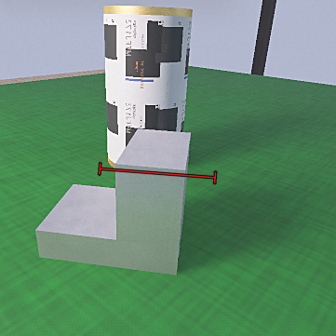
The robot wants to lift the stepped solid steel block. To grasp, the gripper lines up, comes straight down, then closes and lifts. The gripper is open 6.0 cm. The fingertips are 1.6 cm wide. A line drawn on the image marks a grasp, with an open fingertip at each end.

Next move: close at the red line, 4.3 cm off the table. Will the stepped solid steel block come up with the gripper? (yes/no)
yes
